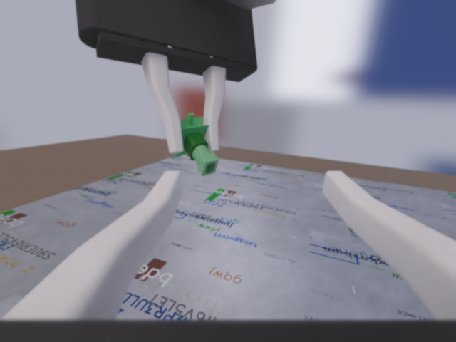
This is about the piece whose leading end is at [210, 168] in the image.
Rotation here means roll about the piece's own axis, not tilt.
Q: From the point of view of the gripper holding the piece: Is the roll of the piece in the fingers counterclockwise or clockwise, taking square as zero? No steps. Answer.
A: clockwise
